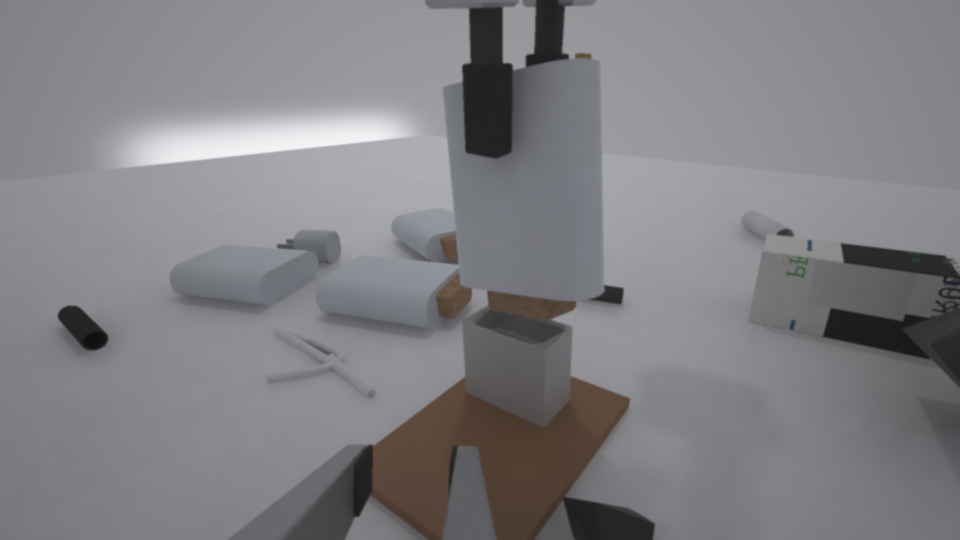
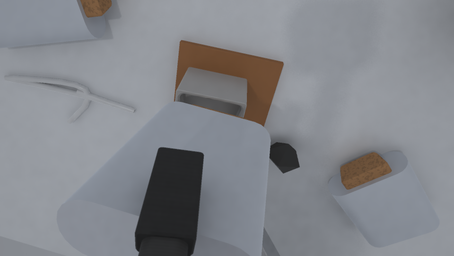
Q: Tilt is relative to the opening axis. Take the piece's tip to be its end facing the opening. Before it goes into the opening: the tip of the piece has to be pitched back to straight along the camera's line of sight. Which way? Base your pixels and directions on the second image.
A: Toward the lens
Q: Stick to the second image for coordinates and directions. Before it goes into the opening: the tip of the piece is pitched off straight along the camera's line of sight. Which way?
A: Away from the lens
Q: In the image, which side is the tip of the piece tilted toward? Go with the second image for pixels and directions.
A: Right
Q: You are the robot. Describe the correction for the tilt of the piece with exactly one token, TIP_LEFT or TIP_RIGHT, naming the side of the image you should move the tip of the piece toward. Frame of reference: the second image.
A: TIP_LEFT
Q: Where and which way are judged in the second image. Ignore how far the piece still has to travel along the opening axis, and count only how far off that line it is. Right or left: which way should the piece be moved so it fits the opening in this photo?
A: left
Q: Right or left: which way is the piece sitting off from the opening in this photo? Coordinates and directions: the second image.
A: right
